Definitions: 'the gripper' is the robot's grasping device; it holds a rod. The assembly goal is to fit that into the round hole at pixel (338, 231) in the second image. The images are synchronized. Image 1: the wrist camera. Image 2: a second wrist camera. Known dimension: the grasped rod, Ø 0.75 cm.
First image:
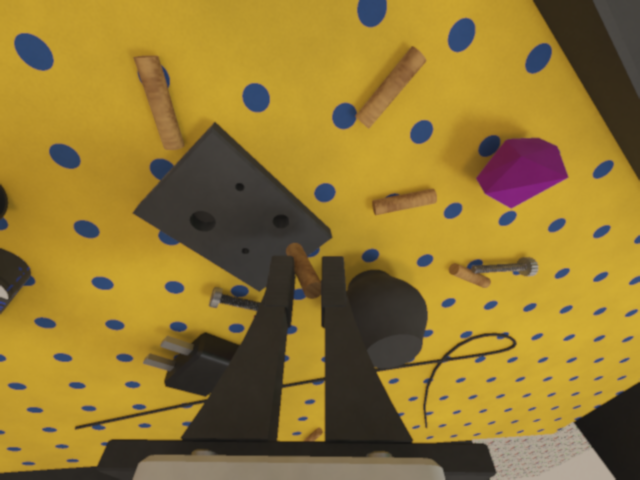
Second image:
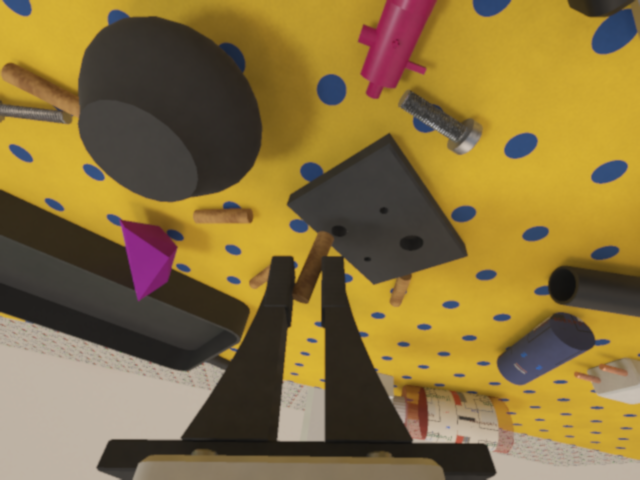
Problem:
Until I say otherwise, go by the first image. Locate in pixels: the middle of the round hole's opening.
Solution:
(281, 221)
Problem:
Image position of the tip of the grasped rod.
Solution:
(294, 250)
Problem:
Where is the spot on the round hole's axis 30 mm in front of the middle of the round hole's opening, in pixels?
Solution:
(282, 265)
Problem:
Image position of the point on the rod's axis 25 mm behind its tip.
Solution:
(310, 283)
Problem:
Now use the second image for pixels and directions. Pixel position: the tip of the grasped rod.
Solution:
(325, 237)
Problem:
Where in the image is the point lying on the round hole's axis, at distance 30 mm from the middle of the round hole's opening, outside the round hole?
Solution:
(331, 284)
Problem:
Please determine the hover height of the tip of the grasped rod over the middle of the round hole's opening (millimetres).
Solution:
12 mm
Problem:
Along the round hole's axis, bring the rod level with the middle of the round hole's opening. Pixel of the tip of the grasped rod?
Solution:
(329, 217)
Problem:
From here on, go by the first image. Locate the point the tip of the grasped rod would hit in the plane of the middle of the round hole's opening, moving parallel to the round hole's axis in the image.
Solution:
(292, 234)
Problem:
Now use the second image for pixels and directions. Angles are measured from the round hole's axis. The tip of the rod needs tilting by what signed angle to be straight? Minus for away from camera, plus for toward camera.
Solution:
-9°
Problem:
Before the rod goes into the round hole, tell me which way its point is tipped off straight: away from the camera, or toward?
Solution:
Toward
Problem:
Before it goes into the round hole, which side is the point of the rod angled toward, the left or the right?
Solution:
It's angled toward the right.
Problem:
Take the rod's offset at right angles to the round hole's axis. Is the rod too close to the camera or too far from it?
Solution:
Too close
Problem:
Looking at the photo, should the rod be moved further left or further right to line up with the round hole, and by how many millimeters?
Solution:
Further right, 6 mm
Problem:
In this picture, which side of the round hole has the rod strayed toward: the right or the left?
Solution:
It has strayed toward the left.
